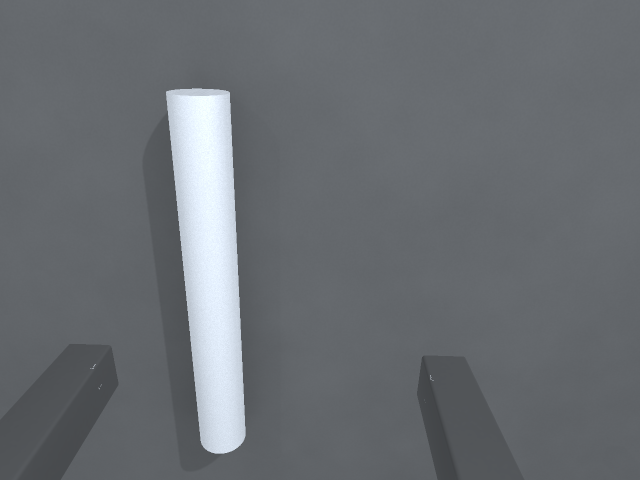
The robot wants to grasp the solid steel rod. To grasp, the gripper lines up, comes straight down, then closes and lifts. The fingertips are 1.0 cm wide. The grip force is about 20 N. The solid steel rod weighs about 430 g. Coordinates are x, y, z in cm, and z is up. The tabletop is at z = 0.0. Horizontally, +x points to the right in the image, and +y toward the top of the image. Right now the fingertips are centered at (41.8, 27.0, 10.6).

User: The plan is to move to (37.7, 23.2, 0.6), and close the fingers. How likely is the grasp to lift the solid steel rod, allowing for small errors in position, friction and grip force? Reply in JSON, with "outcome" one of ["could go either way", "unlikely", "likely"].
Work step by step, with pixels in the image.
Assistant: Open fingertips: (135, 283) and (271, 287)
Their height above the table: 0.6 cm
Way in: clear.
The fingers overlap it by 1.5 cm from their tips.
Width at the pads: 2.1 cm
Once gripped, the pads press on it head-on.
Weight: about 430 g
Center of mass: (212, 292), 0.0 cm horizontally from the middle of where it's gripped
The pads can hold that.
Answer: {"outcome": "likely"}
